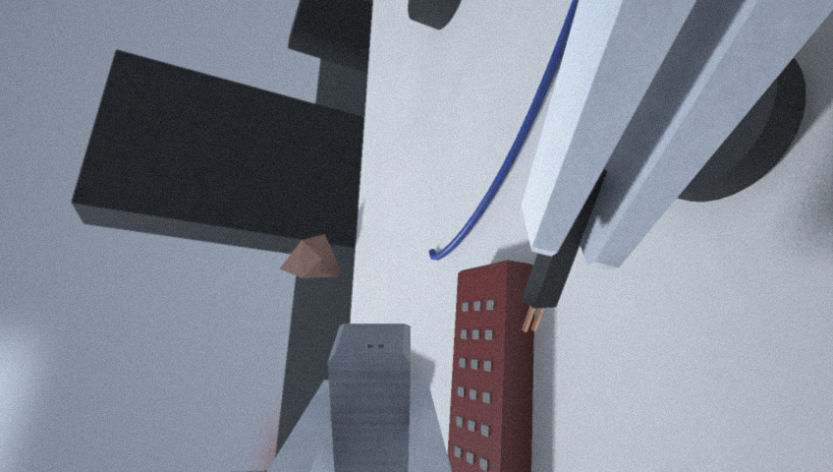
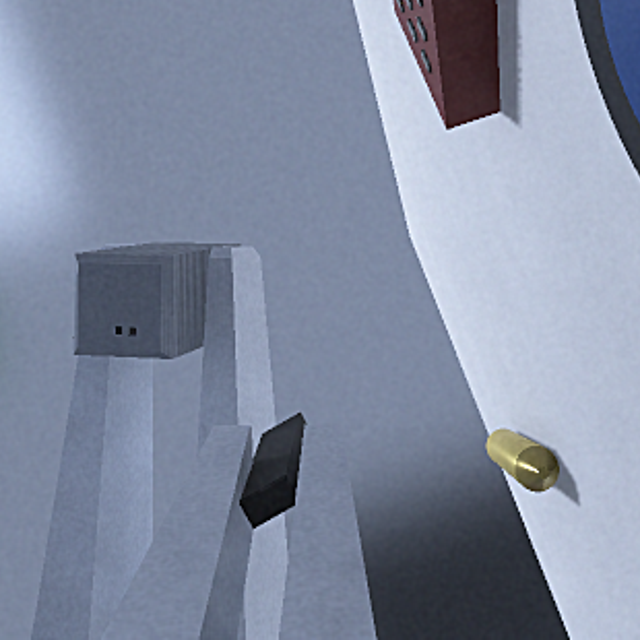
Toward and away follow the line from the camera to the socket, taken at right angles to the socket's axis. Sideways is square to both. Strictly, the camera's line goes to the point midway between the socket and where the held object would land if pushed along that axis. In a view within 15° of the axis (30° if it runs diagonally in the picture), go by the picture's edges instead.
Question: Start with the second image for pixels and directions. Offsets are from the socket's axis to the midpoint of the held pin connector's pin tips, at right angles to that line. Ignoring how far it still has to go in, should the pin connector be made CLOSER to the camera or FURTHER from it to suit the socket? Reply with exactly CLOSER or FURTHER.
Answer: FURTHER
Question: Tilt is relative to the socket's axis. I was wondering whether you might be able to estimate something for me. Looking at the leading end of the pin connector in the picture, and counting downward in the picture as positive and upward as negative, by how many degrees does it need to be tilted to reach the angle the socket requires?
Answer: +7°
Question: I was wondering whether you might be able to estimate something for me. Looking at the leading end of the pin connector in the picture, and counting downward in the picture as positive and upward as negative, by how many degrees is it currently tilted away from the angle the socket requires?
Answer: -7°
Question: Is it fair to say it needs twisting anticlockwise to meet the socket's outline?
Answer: No
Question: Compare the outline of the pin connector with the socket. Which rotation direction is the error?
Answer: Counterclockwise
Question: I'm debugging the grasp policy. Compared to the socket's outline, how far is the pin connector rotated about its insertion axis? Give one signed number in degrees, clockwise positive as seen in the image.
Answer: -29°
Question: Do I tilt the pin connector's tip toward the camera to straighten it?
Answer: Yes.
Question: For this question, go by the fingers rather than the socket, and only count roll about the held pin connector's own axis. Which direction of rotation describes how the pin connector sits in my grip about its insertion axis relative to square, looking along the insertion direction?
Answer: Counterclockwise
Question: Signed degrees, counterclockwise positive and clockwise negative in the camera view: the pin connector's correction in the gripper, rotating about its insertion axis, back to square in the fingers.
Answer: -29°
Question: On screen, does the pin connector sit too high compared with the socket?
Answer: No
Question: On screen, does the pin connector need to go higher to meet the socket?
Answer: Yes
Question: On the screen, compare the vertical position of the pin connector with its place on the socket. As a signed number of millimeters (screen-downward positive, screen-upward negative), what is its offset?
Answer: +23 mm
